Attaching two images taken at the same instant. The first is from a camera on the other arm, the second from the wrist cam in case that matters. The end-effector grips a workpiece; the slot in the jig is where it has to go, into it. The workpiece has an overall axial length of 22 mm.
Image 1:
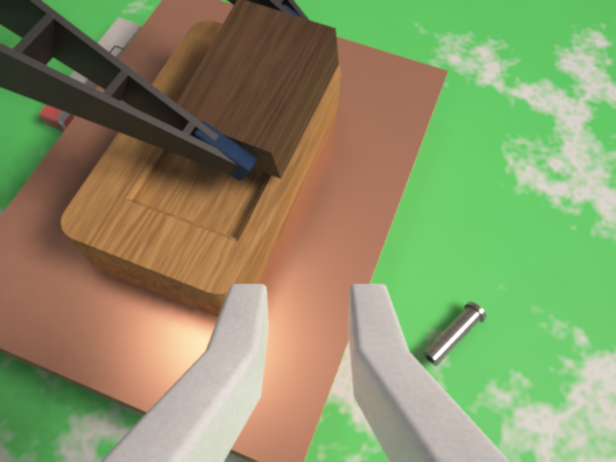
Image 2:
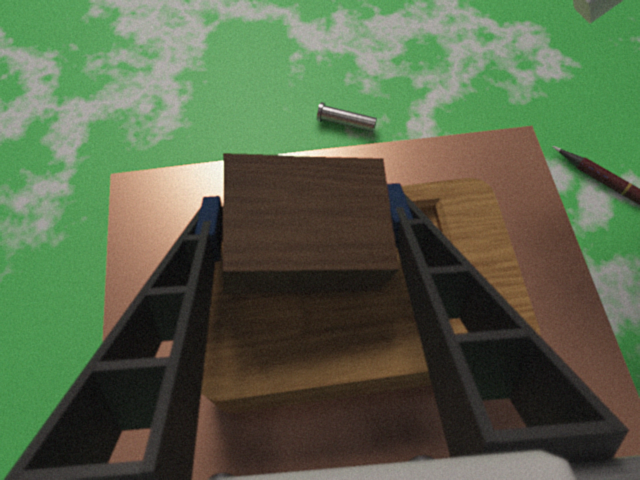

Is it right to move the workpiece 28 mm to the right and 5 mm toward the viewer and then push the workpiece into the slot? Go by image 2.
No. Tilt the workpiece's back end 10° to the left and 2° away from the viewer, pivoting on its leading end. Turn it 3° anticlockwise, as seen from its back end. Then make that move, and guide it straight in.

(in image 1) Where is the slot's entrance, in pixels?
(216, 157)

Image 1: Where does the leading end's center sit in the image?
(264, 103)

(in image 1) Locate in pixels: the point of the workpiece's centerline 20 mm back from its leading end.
(254, 74)

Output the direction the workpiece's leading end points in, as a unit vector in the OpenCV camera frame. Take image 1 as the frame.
[0.10, 0.32, 0.94]

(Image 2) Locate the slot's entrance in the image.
(374, 262)

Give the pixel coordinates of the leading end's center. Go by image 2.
(300, 237)

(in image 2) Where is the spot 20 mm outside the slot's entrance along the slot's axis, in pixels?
(380, 238)

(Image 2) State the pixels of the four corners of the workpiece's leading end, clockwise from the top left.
(222, 185), (367, 188), (380, 290), (222, 293)

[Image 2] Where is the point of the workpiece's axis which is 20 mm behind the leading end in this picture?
(308, 213)

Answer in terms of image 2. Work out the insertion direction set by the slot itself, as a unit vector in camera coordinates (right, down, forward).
[0.00, 0.44, 0.90]

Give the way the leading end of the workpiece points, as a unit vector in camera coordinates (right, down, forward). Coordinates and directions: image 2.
[-0.18, 0.39, 0.90]

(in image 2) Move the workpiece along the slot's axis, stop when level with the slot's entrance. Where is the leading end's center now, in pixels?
(301, 247)

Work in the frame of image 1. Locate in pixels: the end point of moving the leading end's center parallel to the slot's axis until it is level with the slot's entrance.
(265, 116)
